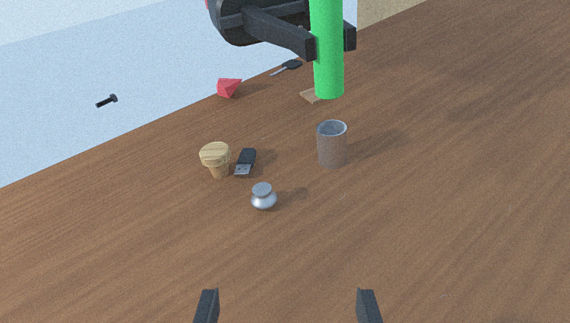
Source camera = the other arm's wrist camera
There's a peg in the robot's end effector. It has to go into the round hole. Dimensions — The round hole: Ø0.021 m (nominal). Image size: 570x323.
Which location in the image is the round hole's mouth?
(331, 127)
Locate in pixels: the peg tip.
(329, 94)
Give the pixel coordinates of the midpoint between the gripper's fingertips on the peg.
(331, 44)
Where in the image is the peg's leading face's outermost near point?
(329, 99)
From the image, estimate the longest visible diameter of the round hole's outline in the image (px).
27 px
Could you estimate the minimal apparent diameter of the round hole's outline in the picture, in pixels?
15 px
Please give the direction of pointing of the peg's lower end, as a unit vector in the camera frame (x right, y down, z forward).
[0.11, 0.80, 0.59]
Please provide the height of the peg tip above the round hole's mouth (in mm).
28.7 mm
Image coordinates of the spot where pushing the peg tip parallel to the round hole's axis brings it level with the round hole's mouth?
(331, 127)
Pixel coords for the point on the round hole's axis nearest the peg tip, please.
(329, 94)
